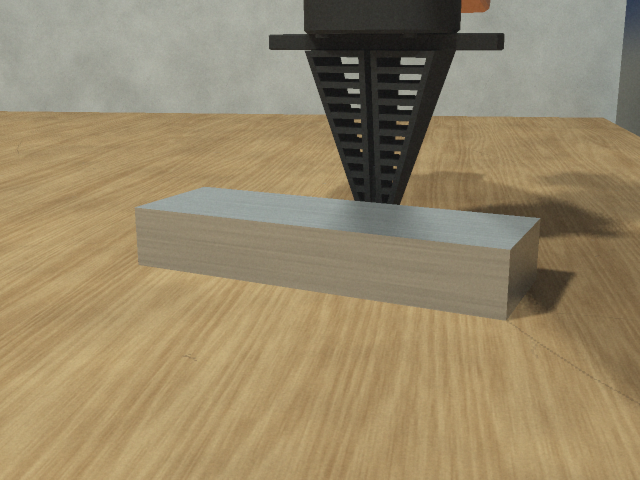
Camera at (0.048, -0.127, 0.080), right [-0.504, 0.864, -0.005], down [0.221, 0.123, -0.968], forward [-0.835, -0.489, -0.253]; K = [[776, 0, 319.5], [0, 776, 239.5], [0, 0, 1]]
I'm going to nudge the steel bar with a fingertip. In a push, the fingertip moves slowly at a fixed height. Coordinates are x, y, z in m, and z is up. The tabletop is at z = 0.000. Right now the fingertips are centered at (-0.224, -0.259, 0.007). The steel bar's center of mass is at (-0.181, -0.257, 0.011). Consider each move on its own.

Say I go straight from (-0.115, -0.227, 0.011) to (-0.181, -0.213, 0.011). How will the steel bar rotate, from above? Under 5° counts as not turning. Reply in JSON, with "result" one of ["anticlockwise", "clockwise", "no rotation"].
{"result": "anticlockwise"}

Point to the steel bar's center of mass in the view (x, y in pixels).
(330, 242)

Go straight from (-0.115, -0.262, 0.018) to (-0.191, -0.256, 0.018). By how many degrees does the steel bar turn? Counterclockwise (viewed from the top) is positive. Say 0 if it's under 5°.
0

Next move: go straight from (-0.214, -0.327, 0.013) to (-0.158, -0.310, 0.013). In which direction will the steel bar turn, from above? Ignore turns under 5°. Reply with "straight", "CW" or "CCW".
CCW

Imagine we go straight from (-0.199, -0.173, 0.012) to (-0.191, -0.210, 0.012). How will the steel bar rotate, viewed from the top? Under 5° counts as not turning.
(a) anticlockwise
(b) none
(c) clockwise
b

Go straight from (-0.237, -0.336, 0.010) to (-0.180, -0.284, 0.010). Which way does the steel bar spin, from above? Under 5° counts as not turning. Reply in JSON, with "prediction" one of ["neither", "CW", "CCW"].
{"prediction": "CCW"}

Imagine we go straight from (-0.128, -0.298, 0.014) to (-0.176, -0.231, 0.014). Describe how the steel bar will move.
It slides, and turns counterclockwise by about 10° (seen from above).
